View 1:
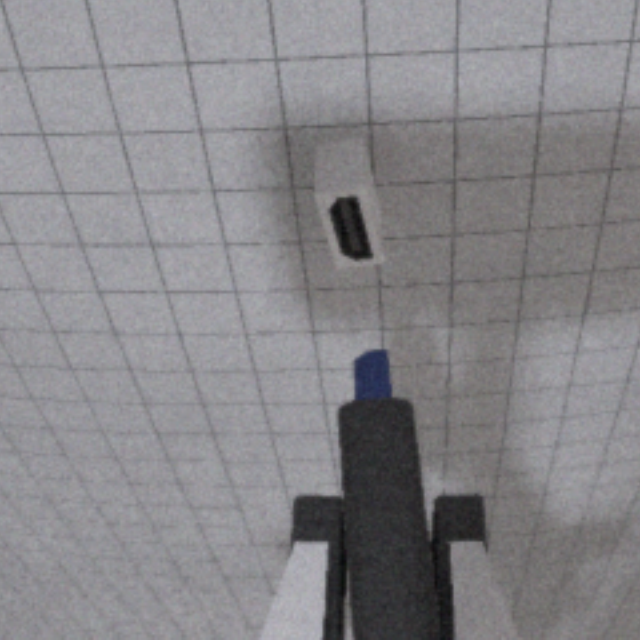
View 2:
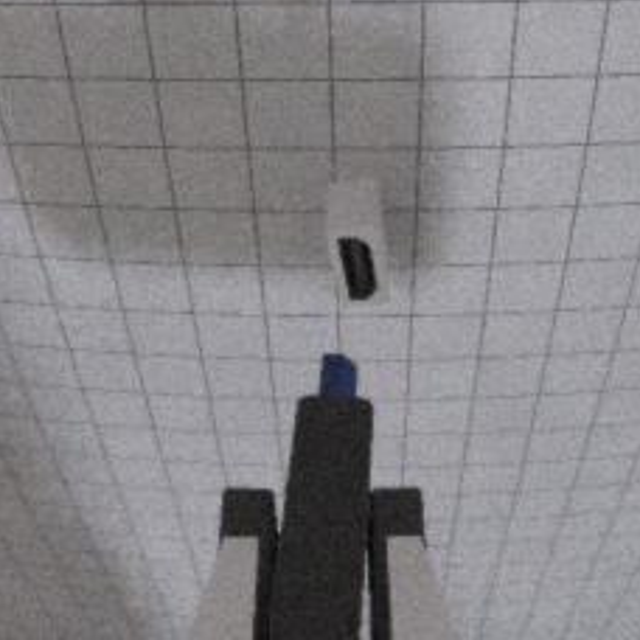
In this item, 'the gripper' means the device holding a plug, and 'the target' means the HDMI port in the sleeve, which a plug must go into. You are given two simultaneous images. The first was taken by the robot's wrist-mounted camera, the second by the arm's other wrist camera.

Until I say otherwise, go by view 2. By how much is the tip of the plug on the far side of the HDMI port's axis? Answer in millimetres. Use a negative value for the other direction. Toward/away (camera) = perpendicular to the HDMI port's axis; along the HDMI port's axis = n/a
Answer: -3.1
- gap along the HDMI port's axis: 24.5 mm
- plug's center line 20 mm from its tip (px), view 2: (328, 514)
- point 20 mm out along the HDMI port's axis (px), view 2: (357, 373)
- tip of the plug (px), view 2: (339, 386)
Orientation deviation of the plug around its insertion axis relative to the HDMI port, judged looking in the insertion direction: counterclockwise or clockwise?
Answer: clockwise
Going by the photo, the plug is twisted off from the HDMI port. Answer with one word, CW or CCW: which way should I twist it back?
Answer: CCW
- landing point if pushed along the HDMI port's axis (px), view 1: (366, 243)
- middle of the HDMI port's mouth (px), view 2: (358, 269)
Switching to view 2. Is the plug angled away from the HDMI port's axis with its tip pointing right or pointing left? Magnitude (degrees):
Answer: 2 degrees right
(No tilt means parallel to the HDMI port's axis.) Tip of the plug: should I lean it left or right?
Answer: Left.
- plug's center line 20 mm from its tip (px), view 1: (382, 511)
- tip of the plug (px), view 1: (370, 377)
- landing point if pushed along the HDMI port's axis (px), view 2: (343, 255)
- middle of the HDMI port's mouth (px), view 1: (350, 230)
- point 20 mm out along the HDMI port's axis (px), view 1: (352, 337)
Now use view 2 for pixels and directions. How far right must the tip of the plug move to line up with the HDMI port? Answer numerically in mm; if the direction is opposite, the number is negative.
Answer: +2.3
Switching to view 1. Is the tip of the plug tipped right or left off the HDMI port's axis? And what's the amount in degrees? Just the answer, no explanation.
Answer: 2 degrees left
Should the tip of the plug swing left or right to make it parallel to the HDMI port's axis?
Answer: right
